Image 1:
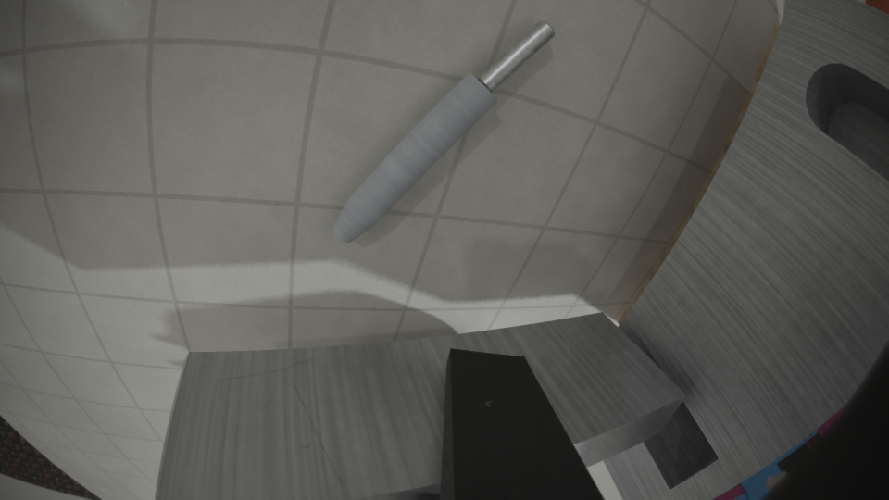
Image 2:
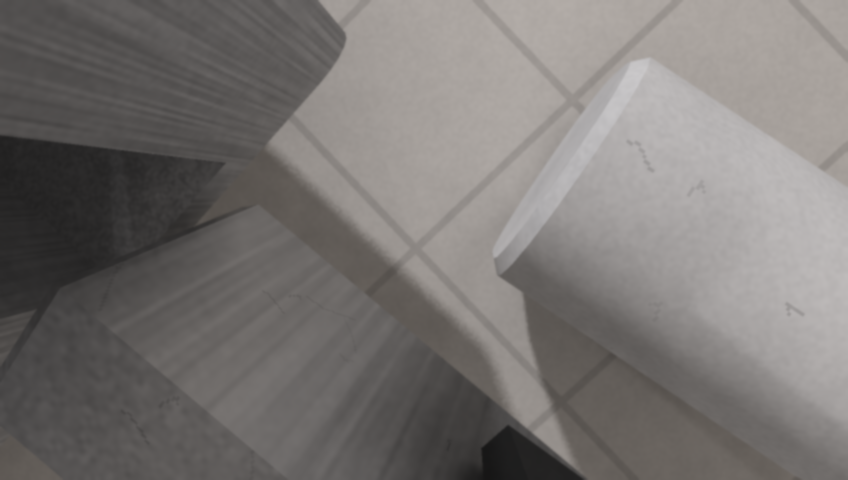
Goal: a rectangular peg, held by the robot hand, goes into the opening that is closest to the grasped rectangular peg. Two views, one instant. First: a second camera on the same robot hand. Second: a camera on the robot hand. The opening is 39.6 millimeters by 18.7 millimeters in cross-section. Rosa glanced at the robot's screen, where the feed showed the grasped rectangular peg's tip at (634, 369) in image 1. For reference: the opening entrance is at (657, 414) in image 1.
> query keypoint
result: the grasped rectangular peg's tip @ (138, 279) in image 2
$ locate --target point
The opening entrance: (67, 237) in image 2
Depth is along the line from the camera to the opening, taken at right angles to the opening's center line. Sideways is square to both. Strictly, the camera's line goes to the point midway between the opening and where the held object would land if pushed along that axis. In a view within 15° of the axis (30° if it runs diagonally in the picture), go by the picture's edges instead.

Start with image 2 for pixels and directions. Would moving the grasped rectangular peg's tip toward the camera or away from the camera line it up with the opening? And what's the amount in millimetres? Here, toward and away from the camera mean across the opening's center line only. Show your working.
Image 2: tip at (138, 279), opening at (67, 237)
Image 1: tip at (634, 369), opening at (657, 414)
Let g be the gap along the axis, d the offset away from image 2's camera, and s the offset downward in image 2
s ≈ -1.5 mm
In image 2 it looks 7.5 mm out along the axis: 0.94 g + 0.34 d = 7.5
In image 1 it looks -13.9 mm across the axis (down is positive): -0.98 d + 0.18 s = -13.9
Solving: g = 2.9 mm, d = 13.9 mm
=> Toward, 13.9 mm
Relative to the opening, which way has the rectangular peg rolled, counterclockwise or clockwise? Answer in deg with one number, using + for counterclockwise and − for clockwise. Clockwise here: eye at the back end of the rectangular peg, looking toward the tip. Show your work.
Across its tip, its midline runs from (111, 319) to (167, 237)
Matched to the opening, that would run from (104, 322) to (172, 235)
So it's rolled about 12° counterclockwise
=> 12
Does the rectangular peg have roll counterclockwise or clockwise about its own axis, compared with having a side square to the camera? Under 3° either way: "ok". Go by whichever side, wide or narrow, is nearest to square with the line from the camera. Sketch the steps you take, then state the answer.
Across its tip, its midline runs from (111, 319) to (167, 237)
Square to the camera, that would run from (96, 323) to (179, 237)
So it's rolled about 34° counterclockwise
=> Counterclockwise
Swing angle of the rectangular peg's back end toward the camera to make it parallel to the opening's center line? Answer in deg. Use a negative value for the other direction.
-1
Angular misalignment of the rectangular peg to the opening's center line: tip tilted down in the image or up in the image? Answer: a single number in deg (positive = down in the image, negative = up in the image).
3
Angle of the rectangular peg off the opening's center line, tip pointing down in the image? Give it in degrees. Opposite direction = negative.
3
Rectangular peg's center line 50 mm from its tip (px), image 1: (458, 415)
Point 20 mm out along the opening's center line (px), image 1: (605, 436)
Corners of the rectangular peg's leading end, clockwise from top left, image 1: (606, 317), (683, 394), (662, 425), (593, 348)
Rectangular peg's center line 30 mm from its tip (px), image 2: (368, 472)
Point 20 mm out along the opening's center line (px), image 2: (246, 405)
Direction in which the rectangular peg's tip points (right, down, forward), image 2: [-0.77, -0.64, 0.02]
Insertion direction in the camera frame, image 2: [-0.73, -0.68, 0.01]
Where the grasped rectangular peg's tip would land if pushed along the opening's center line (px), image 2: (116, 259)
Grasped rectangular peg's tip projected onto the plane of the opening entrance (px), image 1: (641, 367)
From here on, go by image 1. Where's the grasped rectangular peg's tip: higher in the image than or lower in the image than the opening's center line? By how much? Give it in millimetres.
Higher, 13.9 mm
